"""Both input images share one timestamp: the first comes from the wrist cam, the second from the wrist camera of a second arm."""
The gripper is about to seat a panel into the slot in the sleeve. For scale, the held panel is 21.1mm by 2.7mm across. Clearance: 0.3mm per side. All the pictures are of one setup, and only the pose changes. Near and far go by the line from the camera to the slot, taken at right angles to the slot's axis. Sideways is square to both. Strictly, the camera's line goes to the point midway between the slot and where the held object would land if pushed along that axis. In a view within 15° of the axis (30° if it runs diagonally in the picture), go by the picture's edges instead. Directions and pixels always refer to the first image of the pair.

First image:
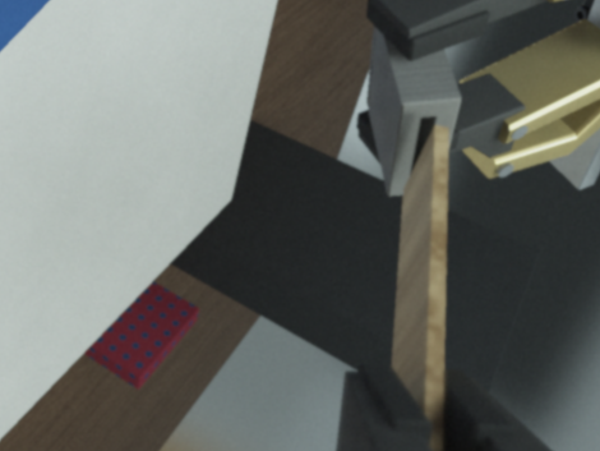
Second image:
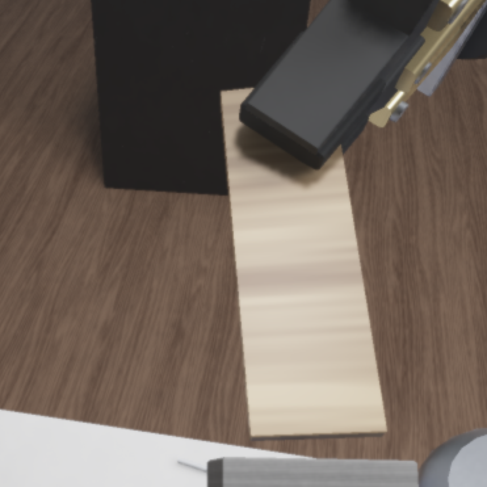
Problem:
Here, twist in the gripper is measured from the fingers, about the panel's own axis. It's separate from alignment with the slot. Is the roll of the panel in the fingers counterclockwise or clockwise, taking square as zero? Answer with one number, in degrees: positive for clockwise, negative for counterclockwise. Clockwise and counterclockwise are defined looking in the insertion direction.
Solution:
0
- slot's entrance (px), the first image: (421, 152)
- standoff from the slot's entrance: 4 mm

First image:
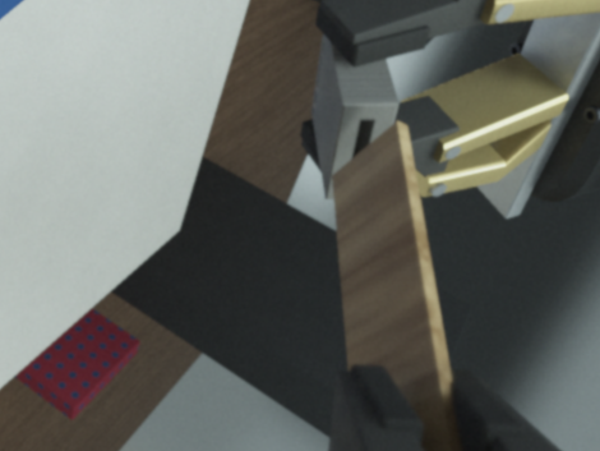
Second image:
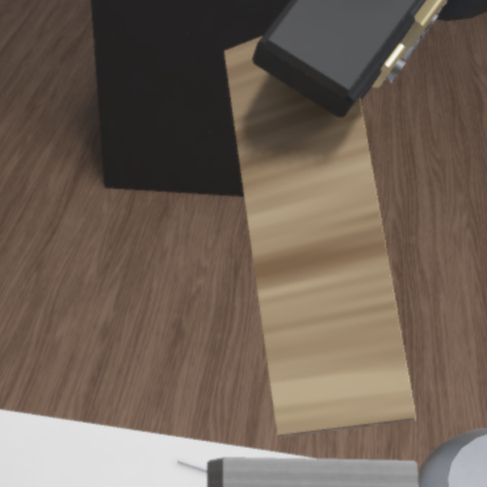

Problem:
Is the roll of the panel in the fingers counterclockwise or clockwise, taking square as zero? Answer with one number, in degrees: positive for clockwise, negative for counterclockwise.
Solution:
+25
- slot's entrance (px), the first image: (359, 155)
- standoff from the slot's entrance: 5 mm

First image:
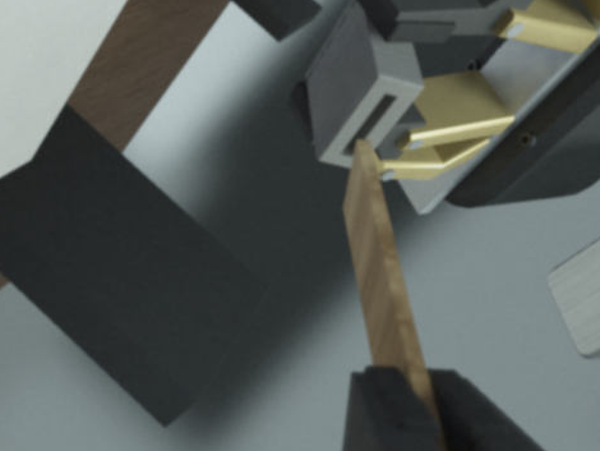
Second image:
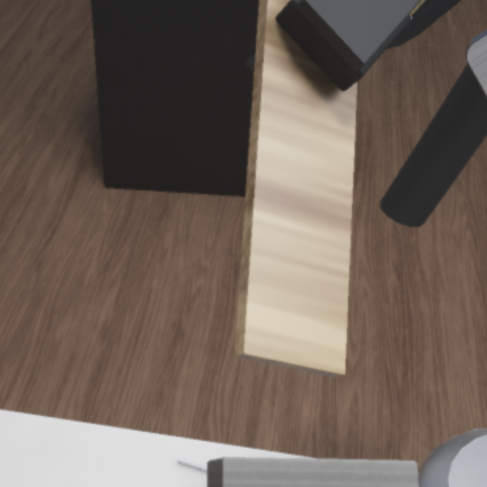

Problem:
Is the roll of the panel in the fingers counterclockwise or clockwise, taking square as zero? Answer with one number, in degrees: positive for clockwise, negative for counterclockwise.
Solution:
-5
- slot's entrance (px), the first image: (367, 126)
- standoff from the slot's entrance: 16 mm
